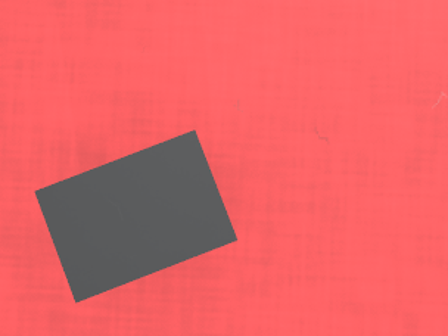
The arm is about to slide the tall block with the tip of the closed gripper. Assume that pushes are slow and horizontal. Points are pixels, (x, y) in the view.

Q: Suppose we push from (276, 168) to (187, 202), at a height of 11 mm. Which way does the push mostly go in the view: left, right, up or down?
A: left

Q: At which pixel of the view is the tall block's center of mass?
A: (146, 216)

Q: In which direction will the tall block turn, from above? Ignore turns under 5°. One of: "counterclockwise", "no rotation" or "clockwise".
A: no rotation
